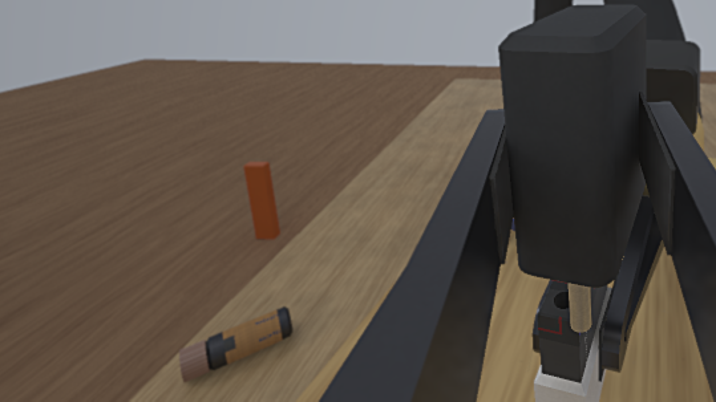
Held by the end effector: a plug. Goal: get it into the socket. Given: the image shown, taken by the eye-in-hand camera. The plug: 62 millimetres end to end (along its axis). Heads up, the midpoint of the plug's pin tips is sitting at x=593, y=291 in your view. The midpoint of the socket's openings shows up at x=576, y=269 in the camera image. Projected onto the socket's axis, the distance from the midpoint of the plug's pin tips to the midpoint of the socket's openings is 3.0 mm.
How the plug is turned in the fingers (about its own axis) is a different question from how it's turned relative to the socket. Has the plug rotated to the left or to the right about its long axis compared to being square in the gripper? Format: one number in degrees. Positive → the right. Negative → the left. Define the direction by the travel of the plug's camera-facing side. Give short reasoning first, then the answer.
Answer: Across its tip, its midline runs from x=584, y=289 to x=602, y=292
Square in the fingers, that would run from x=584, y=291 to x=602, y=290
So it's rolled about 19° to the left
Answer: -19
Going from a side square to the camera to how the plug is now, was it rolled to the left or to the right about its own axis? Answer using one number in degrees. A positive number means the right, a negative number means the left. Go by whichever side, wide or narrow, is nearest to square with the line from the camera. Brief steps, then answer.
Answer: Across its tip, its midline runs from x=584, y=289 to x=602, y=292
Square to the camera, that would run from x=584, y=291 to x=602, y=290
So it's rolled about 17° to the left
Answer: -17
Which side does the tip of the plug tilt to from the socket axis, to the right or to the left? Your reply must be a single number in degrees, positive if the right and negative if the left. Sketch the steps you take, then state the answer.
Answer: Tip at x=593, y=291
50 mm back along its center line: x=585, y=77
If it were straight, that would be at x=589, y=82
The difference has a component of 3.1 px to the left
At about 5.26 px/mm, that's 3.1 / 5.26 = 0.6 mm
Its back end leans asin(0.6 / 50) = 1° that way, so its tip points to the right
Answer: +1
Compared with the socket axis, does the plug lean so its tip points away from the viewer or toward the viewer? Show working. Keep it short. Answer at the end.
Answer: Tip at x=593, y=291
50 mm back along its center line: x=585, y=77
If it were straight, that would be at x=589, y=82
The difference has a component of 5.3 px away from the viewer
At about 1.84 px/mm, that's 5.3 / 1.84 = 2.9 mm
Its back end leans asin(2.9 / 50) = 3° that way, so its tip points toward the viewer
Answer: toward
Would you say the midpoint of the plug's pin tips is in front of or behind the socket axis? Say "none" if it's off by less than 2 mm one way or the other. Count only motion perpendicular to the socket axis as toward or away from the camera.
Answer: in front
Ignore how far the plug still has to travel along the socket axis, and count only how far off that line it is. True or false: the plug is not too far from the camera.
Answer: True
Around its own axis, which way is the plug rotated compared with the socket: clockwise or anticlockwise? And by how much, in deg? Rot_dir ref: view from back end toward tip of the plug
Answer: clockwise, 1°
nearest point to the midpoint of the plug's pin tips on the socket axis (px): x=575, y=259
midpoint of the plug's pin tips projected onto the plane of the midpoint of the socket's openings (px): x=593, y=301
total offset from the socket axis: 10.6 mm
